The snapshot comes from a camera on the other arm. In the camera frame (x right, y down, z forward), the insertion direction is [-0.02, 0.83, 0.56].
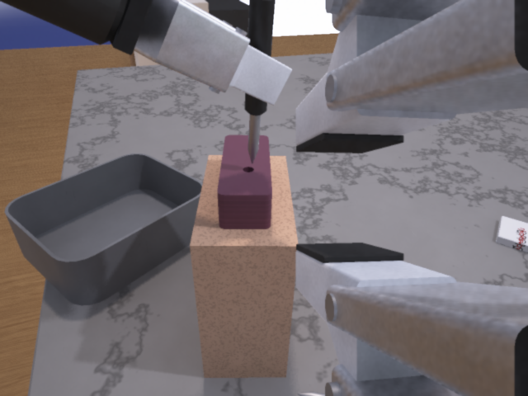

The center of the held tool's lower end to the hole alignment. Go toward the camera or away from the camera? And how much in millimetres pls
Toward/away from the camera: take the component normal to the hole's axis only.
0.5 mm away
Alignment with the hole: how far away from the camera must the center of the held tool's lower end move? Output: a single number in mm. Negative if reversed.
+0.5
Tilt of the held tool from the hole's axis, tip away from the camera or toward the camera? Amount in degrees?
2° away
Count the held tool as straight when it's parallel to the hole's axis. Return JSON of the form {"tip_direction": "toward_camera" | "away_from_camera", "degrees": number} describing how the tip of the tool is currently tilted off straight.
{"tip_direction": "away_from_camera", "degrees": 2}
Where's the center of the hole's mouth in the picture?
(248,169)
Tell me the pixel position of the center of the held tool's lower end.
(252,163)
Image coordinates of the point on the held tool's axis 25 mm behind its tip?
(254,122)
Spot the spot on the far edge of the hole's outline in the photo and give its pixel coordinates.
(248,166)
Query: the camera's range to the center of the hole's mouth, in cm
22.2 cm
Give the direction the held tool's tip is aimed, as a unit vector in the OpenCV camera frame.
[-0.07, 0.81, 0.59]
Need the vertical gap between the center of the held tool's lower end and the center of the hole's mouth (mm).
4.3
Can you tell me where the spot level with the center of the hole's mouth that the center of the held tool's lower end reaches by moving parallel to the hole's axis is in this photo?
(252,169)
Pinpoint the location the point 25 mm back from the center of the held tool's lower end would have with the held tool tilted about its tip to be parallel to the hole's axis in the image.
(252,121)
